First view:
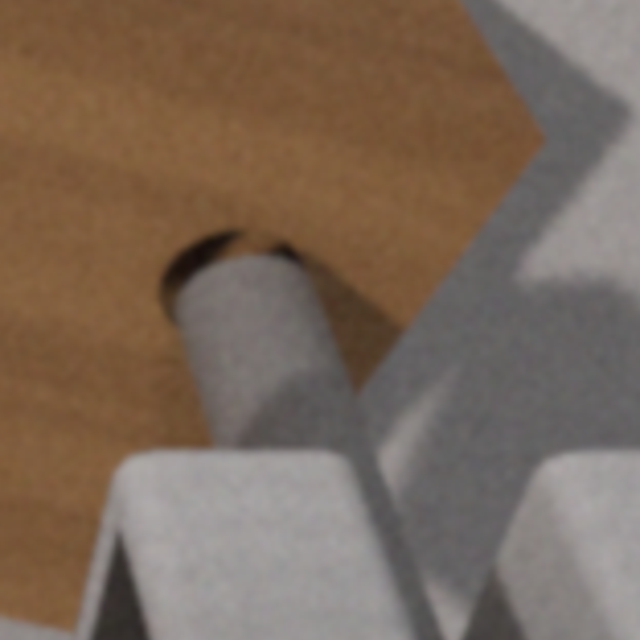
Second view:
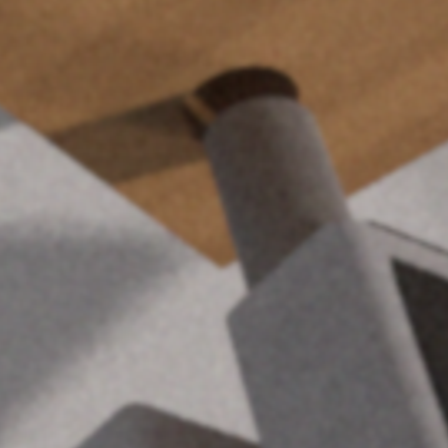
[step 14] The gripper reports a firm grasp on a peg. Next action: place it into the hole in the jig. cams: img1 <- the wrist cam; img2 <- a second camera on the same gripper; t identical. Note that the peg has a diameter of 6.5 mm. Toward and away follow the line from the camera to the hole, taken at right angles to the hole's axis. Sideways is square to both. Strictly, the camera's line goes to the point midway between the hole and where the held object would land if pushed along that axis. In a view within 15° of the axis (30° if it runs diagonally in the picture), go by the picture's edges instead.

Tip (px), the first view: [242, 296]
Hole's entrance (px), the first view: [231, 284]
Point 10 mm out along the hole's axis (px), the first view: [290, 440]
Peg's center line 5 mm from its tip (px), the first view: [269, 378]
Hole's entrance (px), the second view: [239, 107]
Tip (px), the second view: [258, 131]
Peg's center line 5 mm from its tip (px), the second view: [280, 196]
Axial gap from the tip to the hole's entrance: 1.6 mm
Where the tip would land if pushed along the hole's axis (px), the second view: [249, 110]
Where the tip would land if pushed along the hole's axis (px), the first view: [233, 273]

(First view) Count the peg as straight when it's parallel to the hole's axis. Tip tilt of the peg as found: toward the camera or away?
As found, the tip is tilted 4° toward the camera.

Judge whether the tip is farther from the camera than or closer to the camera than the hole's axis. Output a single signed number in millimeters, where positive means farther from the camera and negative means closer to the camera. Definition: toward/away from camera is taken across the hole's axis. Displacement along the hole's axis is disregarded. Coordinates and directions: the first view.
-0.7

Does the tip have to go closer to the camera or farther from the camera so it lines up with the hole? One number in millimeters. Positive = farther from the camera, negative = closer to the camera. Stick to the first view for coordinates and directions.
0.7

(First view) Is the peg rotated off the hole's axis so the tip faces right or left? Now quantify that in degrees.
2° right

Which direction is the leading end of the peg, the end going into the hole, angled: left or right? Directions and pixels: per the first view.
right

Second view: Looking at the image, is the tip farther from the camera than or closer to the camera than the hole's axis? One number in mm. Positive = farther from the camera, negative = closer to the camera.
0.6
